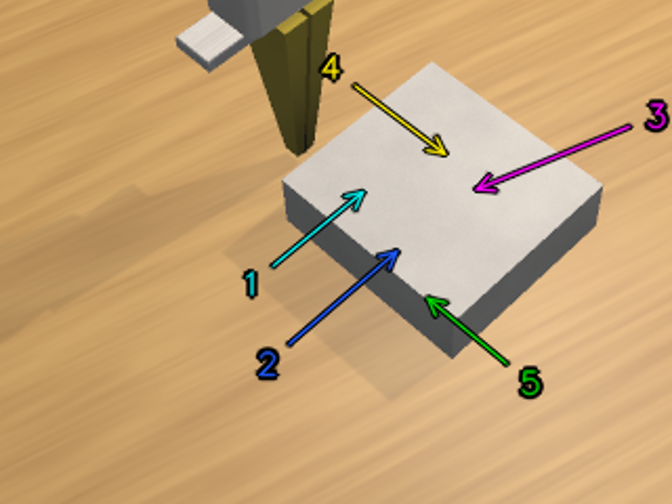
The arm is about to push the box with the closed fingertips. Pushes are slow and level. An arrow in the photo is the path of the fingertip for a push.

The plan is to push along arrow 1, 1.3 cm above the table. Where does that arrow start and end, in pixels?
From [272, 266] to [362, 192]

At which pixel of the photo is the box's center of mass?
[441, 203]

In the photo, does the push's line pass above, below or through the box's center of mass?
Above it

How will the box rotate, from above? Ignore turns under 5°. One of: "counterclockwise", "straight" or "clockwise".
clockwise
